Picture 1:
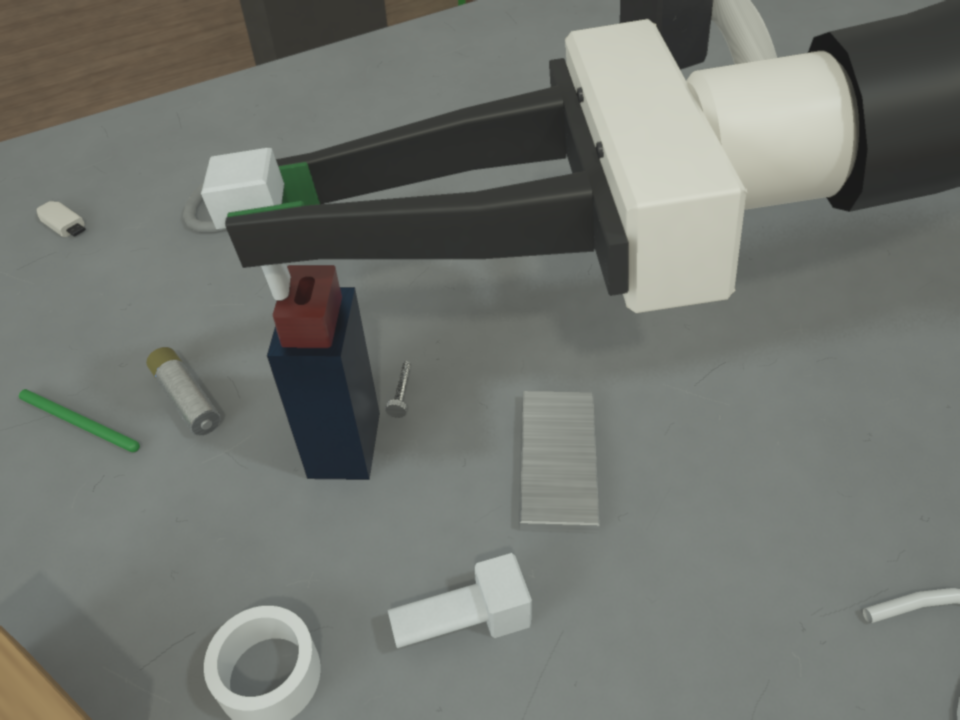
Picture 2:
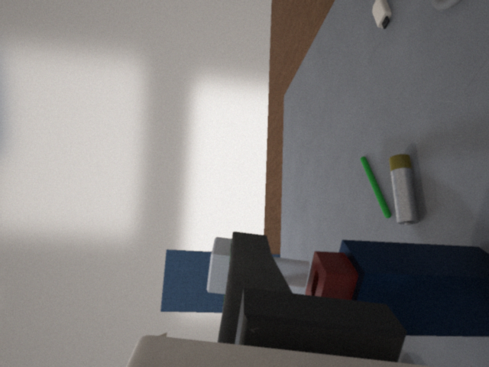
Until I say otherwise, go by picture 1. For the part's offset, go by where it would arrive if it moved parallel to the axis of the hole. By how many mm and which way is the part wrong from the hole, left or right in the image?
7 mm left
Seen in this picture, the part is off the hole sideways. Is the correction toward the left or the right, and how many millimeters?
Toward the right, 7 mm
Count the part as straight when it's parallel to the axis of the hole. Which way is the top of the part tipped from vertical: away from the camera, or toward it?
away
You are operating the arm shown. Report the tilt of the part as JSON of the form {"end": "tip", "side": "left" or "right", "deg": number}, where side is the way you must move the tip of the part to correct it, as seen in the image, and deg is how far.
{"end": "tip", "side": "left", "deg": 4.2}
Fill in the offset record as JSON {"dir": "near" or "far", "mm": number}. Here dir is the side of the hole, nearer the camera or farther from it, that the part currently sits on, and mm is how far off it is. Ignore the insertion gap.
{"dir": "far", "mm": 3}
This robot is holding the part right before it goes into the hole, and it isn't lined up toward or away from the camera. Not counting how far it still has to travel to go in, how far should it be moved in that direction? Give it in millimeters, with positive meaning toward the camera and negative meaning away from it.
+3 mm
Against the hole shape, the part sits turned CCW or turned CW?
CCW
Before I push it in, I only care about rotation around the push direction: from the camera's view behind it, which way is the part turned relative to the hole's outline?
Counterclockwise
